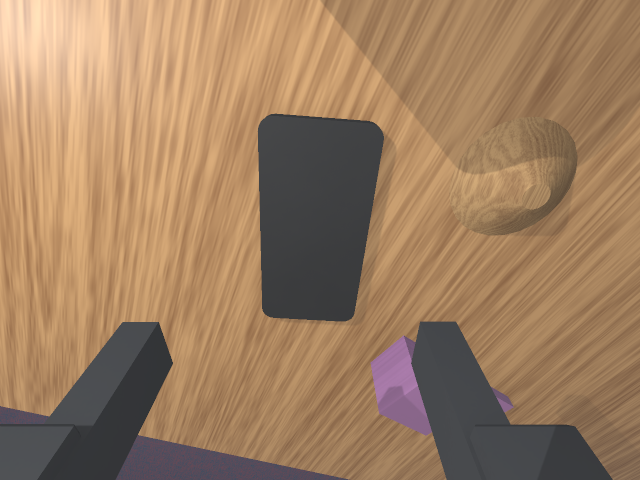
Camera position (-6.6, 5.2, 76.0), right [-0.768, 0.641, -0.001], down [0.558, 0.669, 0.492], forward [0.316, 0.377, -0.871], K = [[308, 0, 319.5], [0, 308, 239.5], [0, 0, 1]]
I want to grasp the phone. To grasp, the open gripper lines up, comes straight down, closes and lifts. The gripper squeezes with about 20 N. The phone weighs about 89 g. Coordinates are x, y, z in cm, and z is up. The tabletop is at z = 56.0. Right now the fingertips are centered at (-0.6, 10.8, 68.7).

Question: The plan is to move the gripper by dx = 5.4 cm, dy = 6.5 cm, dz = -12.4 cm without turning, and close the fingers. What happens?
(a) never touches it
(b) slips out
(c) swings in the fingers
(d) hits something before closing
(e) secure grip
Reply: e

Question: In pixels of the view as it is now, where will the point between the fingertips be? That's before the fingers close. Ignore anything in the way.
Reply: (308, 297)

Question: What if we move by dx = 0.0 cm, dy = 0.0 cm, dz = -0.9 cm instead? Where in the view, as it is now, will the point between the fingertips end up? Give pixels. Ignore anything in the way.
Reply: (292, 323)

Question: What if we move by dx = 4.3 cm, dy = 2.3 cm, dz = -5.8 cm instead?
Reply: (271, 318)
